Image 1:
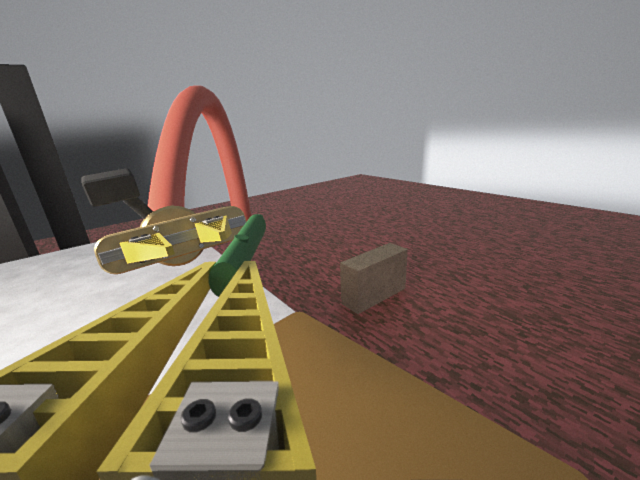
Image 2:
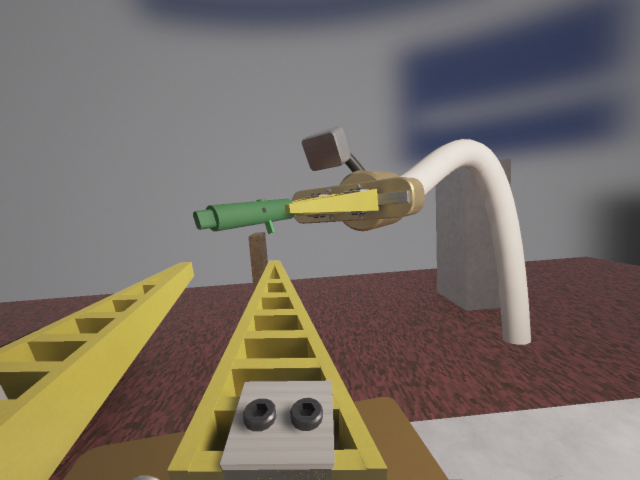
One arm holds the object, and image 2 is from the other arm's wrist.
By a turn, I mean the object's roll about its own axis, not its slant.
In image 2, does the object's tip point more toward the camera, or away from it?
Toward

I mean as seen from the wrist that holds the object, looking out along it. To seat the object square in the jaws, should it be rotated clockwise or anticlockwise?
Anticlockwise

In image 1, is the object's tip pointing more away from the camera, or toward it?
Away
